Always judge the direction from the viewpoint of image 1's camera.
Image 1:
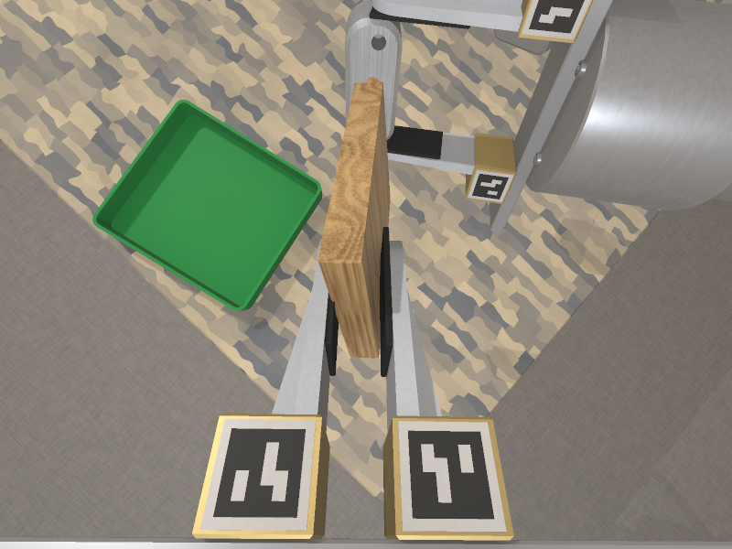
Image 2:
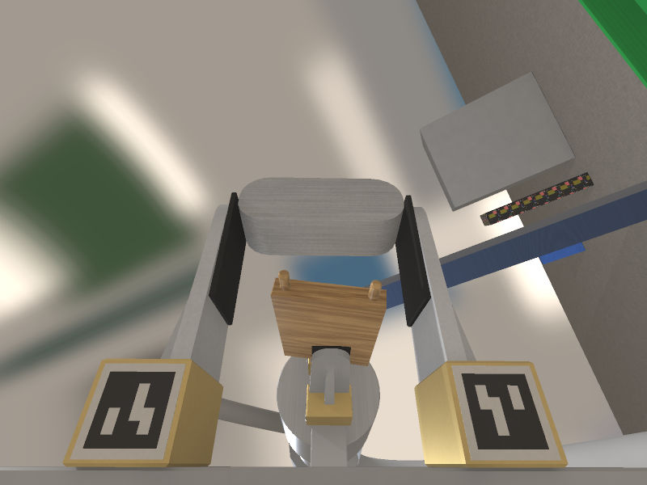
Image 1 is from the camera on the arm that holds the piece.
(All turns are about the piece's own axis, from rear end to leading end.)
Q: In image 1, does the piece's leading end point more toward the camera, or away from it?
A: away
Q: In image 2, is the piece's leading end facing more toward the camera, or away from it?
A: toward
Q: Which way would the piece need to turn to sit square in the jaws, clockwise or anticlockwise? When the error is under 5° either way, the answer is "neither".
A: clockwise
